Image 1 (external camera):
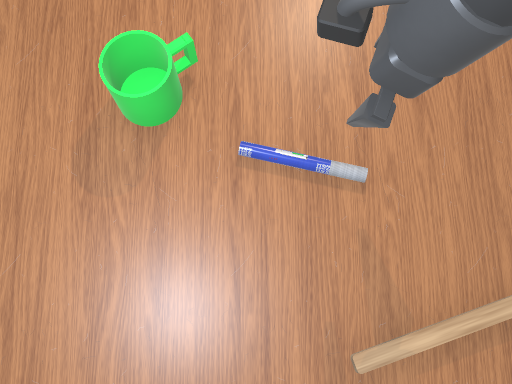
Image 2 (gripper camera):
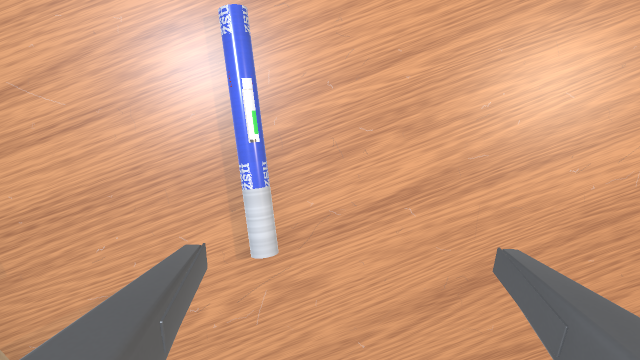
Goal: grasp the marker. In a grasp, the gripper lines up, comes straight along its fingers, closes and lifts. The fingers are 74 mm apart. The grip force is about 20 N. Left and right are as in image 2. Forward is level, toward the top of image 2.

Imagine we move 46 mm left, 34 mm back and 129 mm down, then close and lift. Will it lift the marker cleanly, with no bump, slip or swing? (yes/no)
yes

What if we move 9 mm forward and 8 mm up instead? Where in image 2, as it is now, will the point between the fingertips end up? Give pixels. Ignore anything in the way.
[353, 229]

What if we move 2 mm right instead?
[359, 257]

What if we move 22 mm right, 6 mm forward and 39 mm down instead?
[402, 208]

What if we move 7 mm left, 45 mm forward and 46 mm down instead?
[320, 101]
